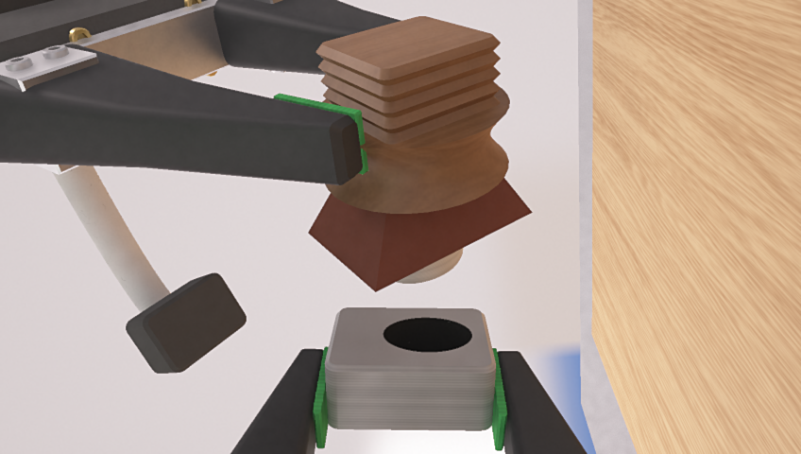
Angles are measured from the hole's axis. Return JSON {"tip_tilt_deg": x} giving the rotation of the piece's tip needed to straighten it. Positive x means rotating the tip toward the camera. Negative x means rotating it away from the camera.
{"tip_tilt_deg": 12}
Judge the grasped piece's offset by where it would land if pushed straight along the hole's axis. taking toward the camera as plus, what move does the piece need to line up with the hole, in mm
+4.8 mm
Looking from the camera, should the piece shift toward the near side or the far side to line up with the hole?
Near side
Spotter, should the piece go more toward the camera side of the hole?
Yes
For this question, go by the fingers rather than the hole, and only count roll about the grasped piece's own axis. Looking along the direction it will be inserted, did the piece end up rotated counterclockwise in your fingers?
No
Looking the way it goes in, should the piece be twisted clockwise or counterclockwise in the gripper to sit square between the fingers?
It should be twisted counterclockwise in the gripper.
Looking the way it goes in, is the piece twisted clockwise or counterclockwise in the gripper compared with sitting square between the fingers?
It's twisted clockwise in the gripper.
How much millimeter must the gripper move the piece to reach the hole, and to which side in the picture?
1.4 mm to the right
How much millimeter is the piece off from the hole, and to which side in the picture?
1.4 mm to the left
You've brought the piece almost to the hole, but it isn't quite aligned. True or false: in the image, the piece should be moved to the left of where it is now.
False
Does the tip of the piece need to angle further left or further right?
Further left
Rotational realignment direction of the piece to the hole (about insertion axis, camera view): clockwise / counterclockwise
clockwise
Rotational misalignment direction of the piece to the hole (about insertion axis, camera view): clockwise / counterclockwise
counterclockwise
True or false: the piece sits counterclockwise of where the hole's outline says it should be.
True.
